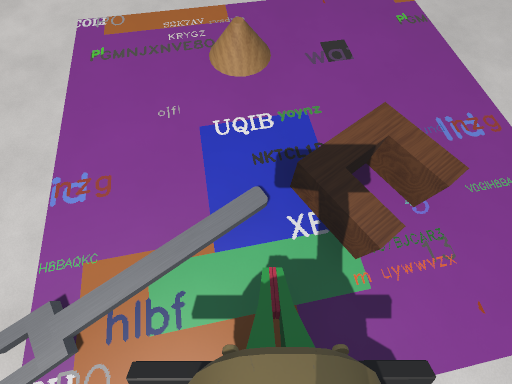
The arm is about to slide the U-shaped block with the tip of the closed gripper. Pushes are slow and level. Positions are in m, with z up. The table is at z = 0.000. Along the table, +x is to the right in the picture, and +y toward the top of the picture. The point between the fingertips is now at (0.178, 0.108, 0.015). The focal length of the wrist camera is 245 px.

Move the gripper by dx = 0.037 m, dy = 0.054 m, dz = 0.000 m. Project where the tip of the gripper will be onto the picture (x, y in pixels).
(328, 179)

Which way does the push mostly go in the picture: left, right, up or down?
up

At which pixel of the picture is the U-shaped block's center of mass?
(364, 172)

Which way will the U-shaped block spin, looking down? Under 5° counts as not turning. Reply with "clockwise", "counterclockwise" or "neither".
clockwise

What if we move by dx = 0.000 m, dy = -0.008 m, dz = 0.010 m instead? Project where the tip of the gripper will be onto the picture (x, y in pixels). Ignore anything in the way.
(274, 286)

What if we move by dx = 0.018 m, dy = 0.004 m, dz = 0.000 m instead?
(305, 263)
